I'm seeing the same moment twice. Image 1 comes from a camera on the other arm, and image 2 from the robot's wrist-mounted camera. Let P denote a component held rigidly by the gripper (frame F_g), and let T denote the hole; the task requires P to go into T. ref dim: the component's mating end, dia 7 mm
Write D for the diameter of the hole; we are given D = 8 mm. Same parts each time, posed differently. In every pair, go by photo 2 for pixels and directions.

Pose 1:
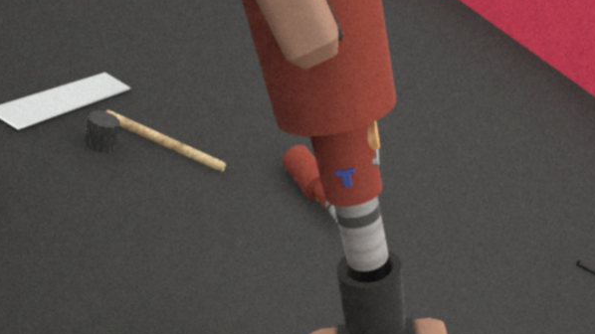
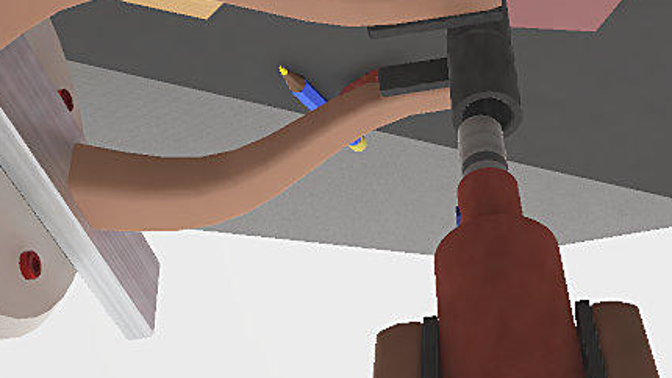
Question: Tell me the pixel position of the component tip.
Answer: (479, 131)
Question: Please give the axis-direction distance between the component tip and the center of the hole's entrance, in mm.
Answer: 2.9 mm

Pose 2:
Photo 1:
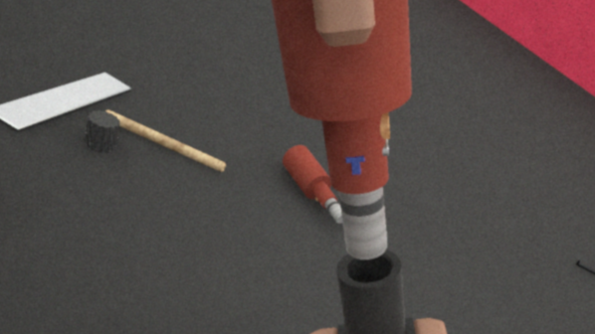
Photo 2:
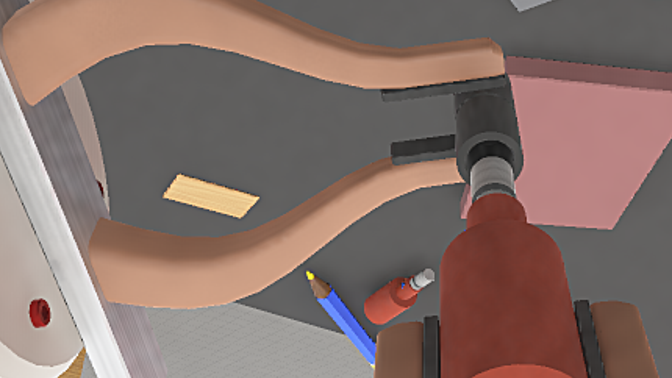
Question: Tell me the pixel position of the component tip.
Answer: (491, 174)
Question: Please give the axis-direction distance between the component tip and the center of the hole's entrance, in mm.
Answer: 4.2 mm

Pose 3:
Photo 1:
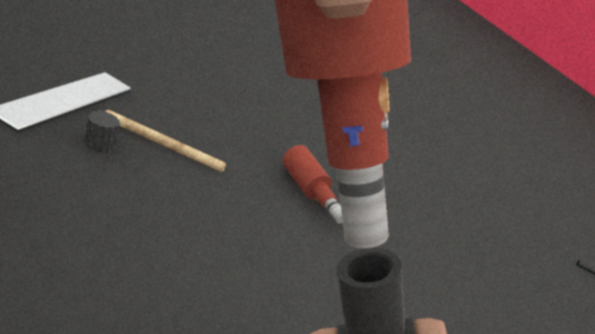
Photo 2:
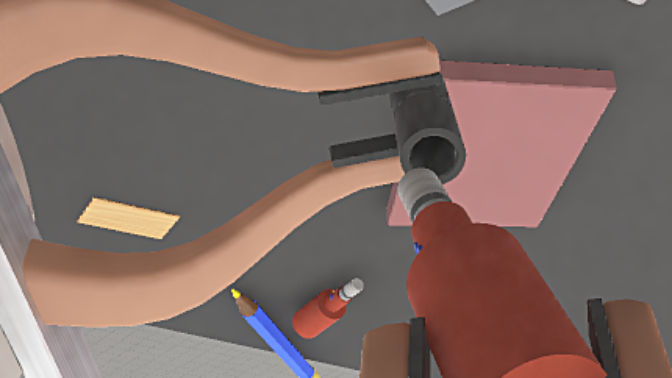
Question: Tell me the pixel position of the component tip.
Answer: (418, 186)
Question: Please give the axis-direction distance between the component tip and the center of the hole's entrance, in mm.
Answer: 8.5 mm

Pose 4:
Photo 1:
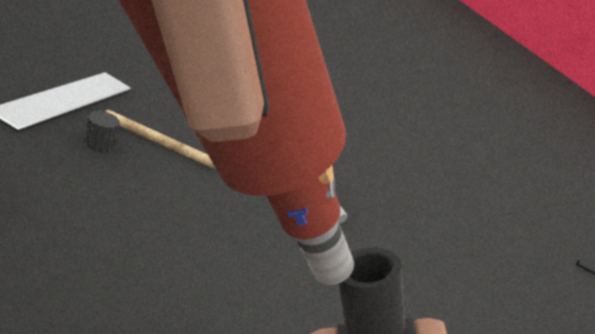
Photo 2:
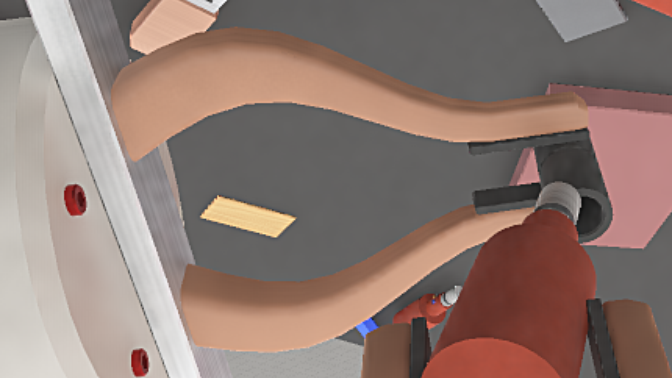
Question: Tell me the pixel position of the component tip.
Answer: (560, 200)
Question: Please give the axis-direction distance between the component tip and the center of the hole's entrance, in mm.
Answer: 3.4 mm
